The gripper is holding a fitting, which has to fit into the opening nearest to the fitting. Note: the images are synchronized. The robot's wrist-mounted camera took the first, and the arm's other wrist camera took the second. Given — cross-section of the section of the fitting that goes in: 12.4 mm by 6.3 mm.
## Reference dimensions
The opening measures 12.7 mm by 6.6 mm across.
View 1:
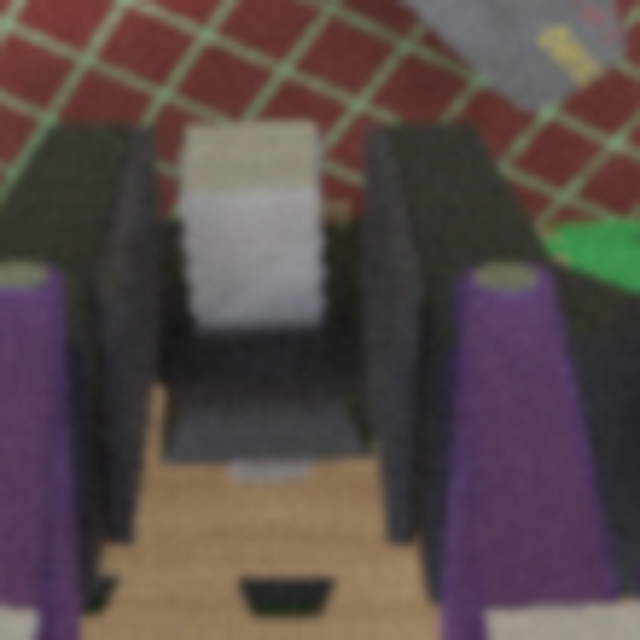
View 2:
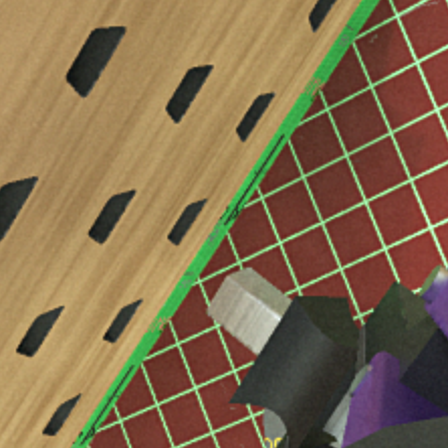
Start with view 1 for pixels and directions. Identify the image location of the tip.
[271, 460]

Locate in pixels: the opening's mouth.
[286, 597]

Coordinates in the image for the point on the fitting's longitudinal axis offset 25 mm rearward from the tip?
[262, 336]

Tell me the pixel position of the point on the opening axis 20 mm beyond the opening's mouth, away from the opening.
[288, 512]

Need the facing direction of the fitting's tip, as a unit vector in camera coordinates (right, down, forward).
[0.03, 0.75, 0.66]

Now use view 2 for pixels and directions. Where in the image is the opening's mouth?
[109, 216]

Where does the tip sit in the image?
[225, 293]

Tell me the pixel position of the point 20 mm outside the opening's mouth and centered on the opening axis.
[184, 279]

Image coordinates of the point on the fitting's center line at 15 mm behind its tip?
[283, 341]

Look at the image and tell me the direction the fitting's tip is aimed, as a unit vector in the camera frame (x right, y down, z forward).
[-0.77, -0.57, 0.30]

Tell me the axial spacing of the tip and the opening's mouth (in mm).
27.0

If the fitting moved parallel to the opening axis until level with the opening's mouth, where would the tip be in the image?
[123, 208]

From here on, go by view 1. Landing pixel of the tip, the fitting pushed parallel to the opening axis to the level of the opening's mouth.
[270, 580]

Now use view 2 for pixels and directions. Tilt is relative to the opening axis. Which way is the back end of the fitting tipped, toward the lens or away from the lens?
Toward the lens

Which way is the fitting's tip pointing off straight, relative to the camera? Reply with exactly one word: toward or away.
away

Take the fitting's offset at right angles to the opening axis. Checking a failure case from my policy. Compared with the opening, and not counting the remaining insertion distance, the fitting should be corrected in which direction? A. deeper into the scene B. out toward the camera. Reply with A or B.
B

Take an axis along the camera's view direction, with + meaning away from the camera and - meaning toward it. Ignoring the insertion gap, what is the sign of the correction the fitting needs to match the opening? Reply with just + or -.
-

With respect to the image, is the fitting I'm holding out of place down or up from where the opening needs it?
up

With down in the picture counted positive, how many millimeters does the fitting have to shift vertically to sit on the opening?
2.9 mm

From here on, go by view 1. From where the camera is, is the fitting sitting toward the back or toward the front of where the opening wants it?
back

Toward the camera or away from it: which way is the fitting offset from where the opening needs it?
Away
